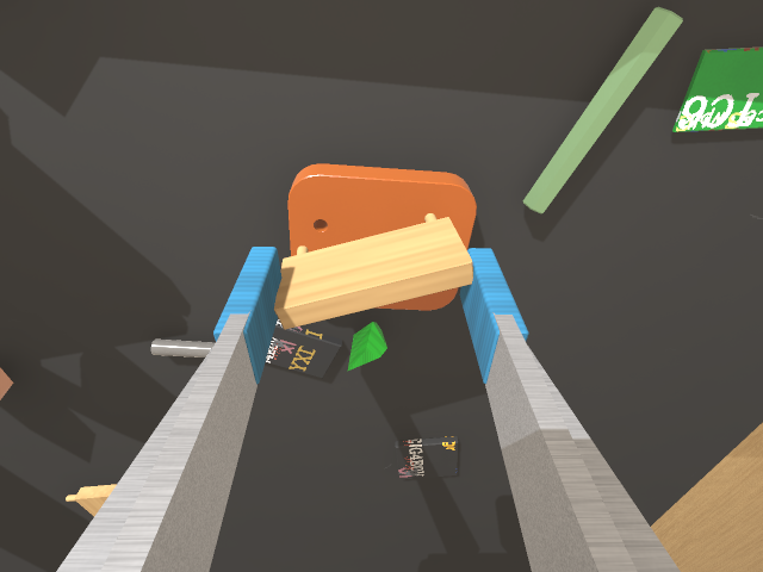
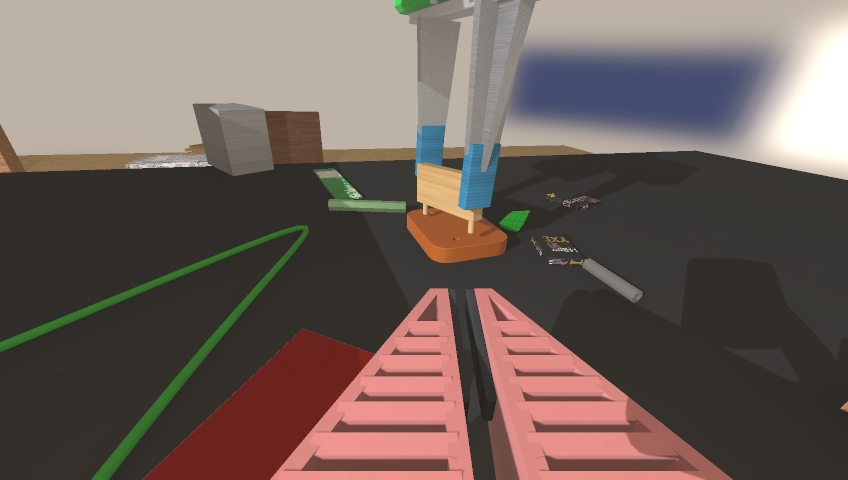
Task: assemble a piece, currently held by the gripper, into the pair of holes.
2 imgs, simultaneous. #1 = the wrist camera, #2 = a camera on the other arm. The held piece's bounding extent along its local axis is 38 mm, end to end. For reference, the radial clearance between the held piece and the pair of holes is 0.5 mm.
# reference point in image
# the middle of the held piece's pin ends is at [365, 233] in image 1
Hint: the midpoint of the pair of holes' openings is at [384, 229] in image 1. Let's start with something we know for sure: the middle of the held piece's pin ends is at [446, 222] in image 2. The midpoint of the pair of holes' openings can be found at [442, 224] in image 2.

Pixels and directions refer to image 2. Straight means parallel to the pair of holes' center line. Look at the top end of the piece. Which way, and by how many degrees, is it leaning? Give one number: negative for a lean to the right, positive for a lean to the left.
+3°
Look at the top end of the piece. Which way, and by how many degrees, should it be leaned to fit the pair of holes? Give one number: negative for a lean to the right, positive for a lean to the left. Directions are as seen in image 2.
-3°
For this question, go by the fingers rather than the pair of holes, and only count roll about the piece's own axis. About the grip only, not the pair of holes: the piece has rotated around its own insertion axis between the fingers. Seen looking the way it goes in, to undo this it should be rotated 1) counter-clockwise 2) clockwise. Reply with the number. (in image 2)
2
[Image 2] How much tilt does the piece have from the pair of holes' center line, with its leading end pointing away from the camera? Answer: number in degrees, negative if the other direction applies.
-3
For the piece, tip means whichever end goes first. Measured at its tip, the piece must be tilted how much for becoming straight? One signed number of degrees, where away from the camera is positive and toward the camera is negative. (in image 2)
+3°
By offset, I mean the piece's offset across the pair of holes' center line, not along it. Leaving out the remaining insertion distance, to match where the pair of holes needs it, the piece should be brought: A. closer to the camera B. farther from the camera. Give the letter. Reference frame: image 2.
B
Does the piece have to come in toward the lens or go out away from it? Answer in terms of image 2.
out
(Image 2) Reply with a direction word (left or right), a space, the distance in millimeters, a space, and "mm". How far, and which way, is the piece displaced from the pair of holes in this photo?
right 2.9 mm
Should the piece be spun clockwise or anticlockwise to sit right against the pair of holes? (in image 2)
clockwise
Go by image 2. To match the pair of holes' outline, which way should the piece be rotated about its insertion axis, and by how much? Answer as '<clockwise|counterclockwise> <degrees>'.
clockwise 18
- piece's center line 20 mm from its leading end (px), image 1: [370, 263]
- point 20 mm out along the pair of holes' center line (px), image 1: [387, 258]
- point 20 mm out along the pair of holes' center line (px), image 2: [444, 198]
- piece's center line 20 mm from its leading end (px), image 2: [447, 195]
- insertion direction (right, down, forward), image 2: [-0.05, 0.89, 0.46]
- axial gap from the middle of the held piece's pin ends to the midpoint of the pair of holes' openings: 4.5 mm
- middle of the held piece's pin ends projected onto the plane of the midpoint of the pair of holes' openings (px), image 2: [445, 228]
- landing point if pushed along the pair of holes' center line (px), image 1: [365, 227]
